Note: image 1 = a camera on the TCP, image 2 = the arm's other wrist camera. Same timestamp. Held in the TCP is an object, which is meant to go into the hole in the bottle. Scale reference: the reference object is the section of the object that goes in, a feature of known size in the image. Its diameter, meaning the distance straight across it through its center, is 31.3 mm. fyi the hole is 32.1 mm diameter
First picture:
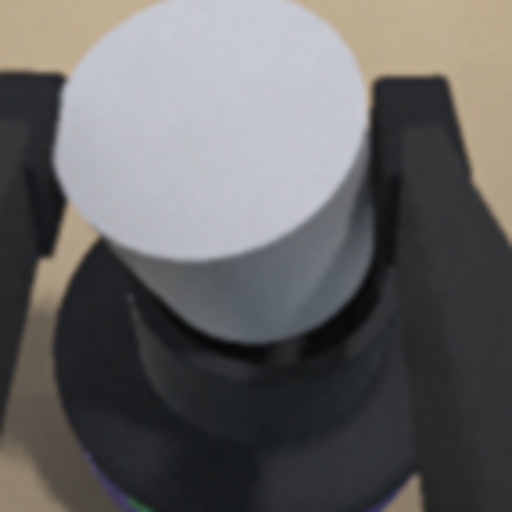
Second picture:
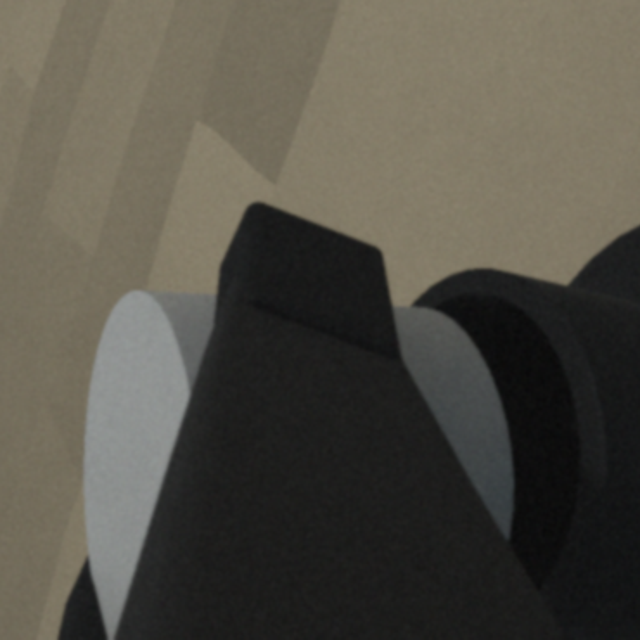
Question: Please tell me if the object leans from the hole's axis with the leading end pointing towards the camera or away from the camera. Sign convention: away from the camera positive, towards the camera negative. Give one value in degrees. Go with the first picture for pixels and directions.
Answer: 1
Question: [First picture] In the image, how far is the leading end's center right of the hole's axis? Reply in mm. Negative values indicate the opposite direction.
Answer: -1.0
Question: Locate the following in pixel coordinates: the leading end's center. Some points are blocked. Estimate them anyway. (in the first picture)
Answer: [260, 238]
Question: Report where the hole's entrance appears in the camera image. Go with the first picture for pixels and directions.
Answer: [267, 252]
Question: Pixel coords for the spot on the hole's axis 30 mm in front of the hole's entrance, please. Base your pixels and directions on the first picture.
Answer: [277, 142]
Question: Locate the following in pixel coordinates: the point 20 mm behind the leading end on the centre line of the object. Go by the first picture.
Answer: [228, 167]
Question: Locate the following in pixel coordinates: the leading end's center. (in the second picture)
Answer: [428, 451]
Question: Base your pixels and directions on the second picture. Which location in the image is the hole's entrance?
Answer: [465, 448]
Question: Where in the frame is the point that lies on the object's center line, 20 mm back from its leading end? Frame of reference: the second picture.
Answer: [252, 466]
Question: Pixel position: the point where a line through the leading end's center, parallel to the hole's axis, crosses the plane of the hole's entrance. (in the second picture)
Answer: [460, 455]
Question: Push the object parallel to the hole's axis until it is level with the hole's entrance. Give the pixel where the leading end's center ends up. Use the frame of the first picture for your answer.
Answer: [259, 251]
